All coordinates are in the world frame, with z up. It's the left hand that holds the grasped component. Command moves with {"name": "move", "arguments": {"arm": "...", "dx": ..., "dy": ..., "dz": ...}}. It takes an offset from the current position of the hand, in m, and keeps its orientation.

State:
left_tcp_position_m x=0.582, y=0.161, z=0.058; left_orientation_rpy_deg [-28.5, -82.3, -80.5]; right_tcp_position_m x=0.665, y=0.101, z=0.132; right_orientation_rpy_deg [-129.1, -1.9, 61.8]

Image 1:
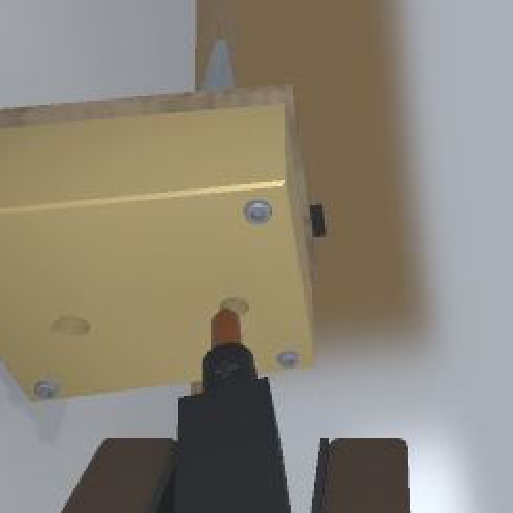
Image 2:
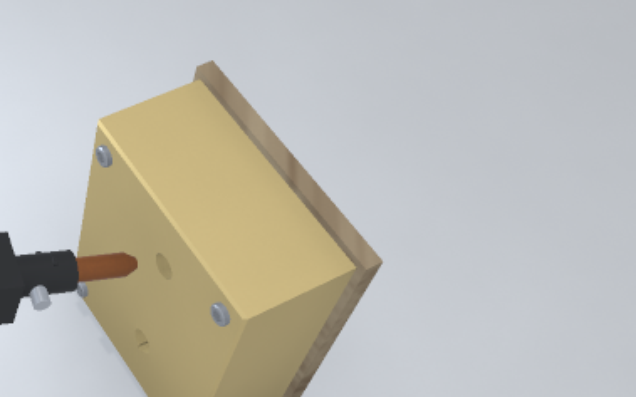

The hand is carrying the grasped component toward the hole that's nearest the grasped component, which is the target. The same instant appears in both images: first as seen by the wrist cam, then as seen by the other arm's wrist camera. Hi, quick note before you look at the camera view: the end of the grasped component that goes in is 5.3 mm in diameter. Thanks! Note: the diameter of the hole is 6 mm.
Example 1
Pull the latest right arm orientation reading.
[-129.1, -1.9, 61.8]
